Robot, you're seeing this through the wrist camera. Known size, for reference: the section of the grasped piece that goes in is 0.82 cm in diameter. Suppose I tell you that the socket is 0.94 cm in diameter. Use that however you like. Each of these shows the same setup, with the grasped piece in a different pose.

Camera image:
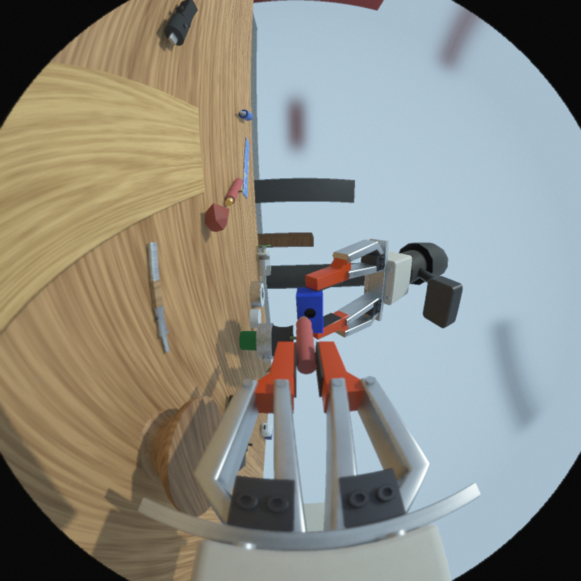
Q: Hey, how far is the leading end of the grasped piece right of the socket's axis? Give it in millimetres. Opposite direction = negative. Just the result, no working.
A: -4.9
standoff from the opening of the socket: 3.9 mm

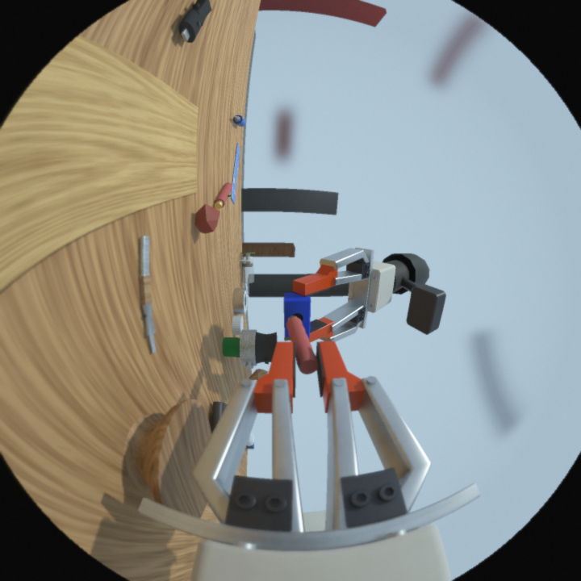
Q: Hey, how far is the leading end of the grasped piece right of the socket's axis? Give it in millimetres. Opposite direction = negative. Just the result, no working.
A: -3.7
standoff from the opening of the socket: 2.6 mm
